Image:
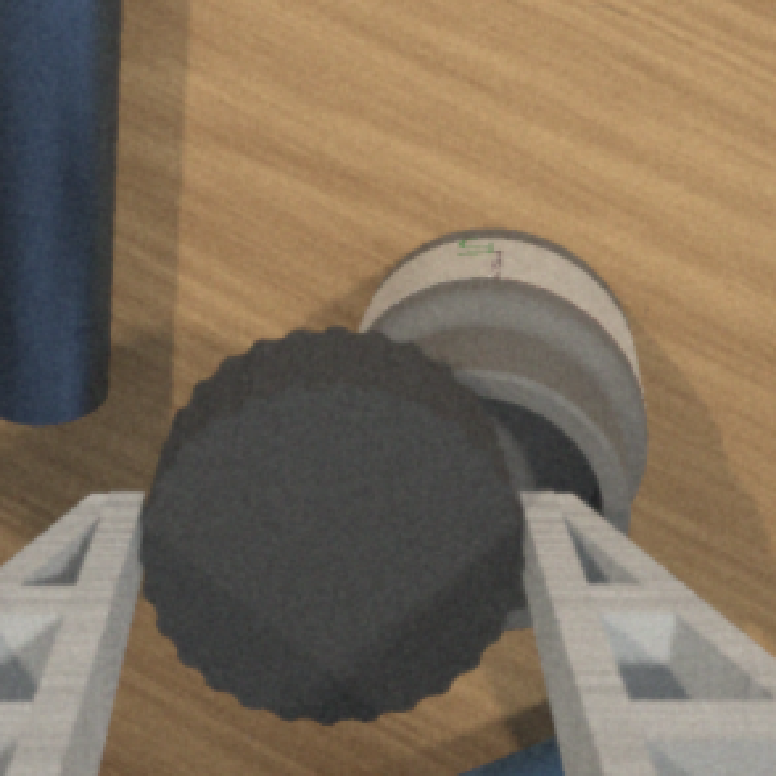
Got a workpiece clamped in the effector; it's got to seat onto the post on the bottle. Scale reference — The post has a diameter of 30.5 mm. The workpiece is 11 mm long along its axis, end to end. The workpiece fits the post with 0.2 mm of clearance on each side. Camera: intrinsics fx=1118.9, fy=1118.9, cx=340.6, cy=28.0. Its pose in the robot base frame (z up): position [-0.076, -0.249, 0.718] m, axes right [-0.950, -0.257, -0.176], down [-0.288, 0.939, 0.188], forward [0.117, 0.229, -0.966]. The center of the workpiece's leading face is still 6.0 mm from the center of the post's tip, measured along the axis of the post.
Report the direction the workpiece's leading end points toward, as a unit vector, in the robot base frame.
[0.18, 0.04, -0.98]
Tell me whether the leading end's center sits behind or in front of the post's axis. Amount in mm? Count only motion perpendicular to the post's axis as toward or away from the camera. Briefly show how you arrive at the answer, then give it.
Leading end at (332, 487), post at (481, 506)
Gap along the axis ≈ 6.0 mm
Pushed straight on, it lands at (342, 454)
Its miss has a component of 16.2 px toward the viewer
Scale that way ≈ 8.45 px/mm
Offset = 16.2 / 8.45 = 1.9 mm
Final answer: in front, 1.9 mm
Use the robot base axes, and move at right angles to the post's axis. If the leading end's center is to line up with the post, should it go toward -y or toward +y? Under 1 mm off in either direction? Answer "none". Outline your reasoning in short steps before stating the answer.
Move to the right ≈ 15.3 mm, along [-1.00, -0.10, 0.00]
Move away from the viewer ≈ 1.9 mm, along [-0.10, 1.00, 0.00]
y: 15.3 × -0.1 + 1.9 × 1.0 = 0.4 mm
Final answer: none
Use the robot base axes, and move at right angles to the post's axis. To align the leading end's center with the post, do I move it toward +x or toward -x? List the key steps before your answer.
Move to the right ≈ 15.3 mm, along [-1.00, -0.10, 0.00]
Move away from the viewer ≈ 1.9 mm, along [-0.10, 1.00, 0.00]
x: 15.3 × -1.0 + 1.9 × -0.1 = -15.5 mm
Final answer: -x
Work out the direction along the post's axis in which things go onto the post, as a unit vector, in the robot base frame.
[0.00, 0.00, -1.00]
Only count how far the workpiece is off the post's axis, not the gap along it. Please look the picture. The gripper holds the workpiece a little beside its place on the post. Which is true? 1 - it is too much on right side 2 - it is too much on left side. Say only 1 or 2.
2
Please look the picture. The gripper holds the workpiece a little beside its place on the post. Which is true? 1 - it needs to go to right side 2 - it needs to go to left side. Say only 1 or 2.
1
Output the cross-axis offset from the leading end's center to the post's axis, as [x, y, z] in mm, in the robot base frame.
[-15.4, 0.4, 0.0]
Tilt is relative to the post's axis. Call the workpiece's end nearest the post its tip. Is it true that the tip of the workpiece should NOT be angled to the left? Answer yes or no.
yes
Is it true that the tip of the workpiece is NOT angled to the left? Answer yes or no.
no
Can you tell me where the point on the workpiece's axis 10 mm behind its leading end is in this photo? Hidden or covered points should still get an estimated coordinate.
(332, 552)
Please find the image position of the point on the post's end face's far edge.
(456, 624)
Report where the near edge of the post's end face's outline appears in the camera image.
(508, 381)
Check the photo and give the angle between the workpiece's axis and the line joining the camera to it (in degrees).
34°
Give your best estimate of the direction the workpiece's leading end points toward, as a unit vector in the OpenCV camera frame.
[-0.01, -0.20, 0.98]
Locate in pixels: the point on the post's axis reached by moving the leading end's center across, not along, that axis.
(478, 542)
